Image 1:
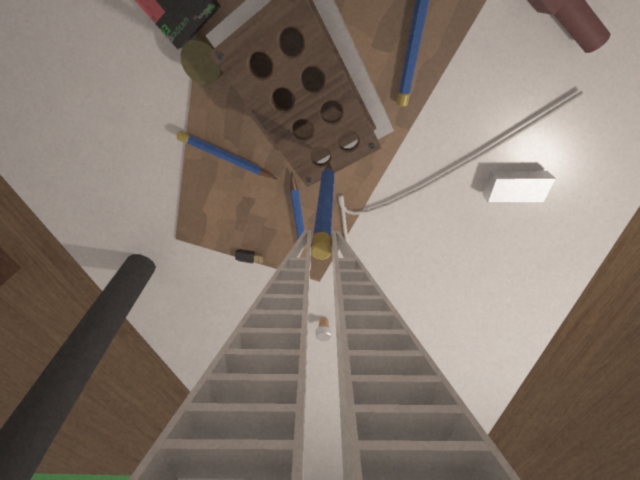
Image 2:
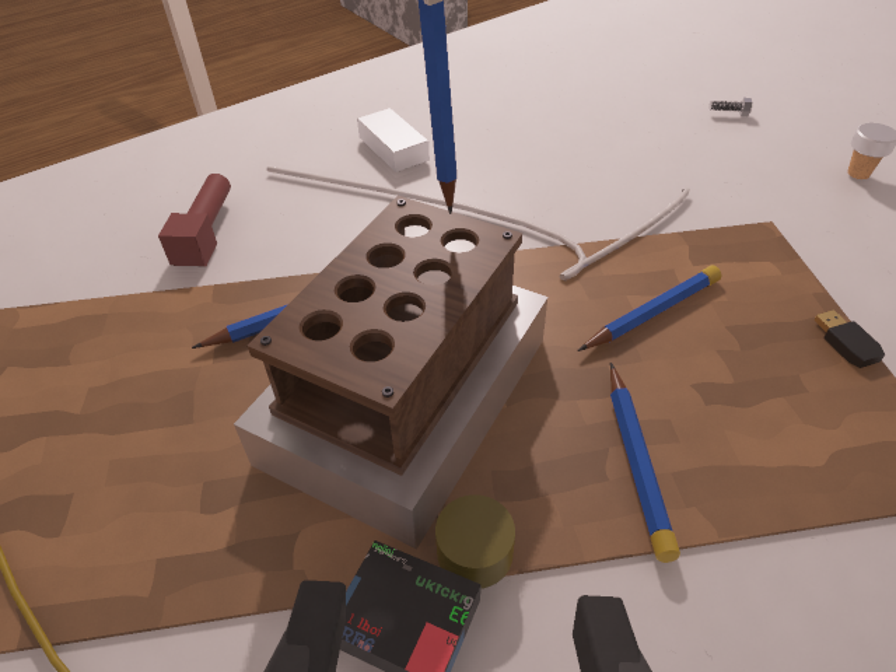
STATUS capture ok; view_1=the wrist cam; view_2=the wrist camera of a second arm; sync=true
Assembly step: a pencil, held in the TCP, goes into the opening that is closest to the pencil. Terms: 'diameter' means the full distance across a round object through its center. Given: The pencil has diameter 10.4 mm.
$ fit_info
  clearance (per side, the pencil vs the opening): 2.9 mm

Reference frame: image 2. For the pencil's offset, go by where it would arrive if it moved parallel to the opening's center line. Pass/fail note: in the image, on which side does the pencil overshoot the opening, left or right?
Left

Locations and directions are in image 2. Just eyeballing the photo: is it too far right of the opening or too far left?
It's too far left.

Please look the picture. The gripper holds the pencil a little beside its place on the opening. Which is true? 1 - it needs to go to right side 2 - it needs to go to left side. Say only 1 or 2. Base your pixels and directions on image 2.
1

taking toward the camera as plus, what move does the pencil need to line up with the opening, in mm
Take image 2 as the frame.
+6.6 mm

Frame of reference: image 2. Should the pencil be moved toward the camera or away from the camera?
toward the camera

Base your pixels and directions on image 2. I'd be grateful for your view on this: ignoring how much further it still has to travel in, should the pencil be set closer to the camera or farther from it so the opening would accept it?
closer

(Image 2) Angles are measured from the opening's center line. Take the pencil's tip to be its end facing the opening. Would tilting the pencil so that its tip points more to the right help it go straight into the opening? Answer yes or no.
no

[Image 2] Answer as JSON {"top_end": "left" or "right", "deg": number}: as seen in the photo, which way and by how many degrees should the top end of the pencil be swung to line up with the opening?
{"top_end": "right", "deg": 2.9}

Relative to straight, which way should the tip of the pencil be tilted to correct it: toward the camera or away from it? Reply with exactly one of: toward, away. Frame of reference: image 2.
toward

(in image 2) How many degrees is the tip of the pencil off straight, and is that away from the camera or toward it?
2.9°, away from the camera
